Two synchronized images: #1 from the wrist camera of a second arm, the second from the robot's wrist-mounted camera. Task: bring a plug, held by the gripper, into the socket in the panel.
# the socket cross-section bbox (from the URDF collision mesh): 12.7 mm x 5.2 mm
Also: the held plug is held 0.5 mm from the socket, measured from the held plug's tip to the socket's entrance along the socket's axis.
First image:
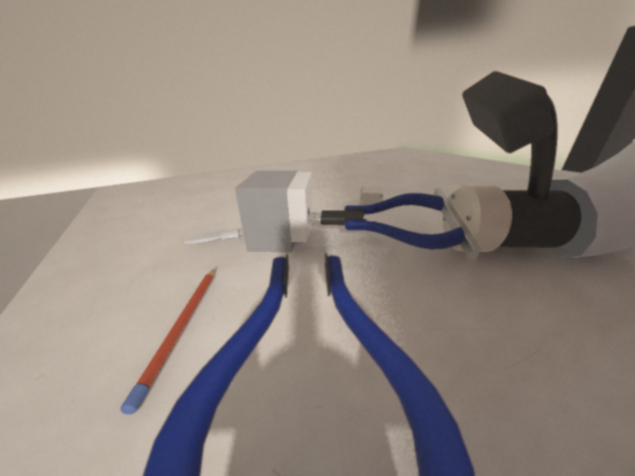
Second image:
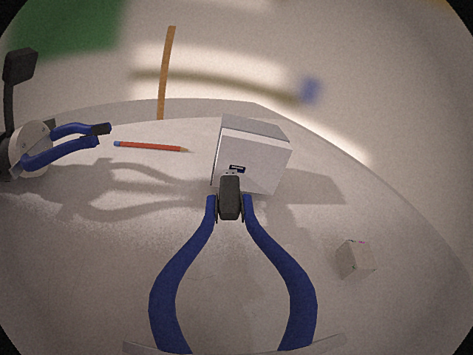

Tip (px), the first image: (308, 217)
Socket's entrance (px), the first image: (308, 211)
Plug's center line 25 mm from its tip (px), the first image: (334, 217)
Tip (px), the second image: (230, 171)
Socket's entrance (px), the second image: (237, 169)
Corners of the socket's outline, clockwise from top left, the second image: (230, 165), (245, 167), (243, 172), (229, 170)
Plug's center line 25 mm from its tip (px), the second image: (229, 190)
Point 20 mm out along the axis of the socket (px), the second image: (238, 183)
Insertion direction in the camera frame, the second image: [-0.04, -0.60, 0.80]
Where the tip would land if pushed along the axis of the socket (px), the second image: (230, 171)
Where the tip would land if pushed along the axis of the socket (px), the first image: (308, 217)
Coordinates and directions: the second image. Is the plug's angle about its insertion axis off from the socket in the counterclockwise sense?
Yes.
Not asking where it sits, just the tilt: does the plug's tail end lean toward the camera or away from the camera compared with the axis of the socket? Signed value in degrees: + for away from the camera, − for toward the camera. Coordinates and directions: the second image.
-1
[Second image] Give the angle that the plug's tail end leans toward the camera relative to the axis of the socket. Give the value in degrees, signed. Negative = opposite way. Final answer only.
+1
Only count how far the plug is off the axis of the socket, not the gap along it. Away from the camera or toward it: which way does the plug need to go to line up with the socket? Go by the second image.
toward
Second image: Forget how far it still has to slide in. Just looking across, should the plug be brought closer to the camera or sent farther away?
closer
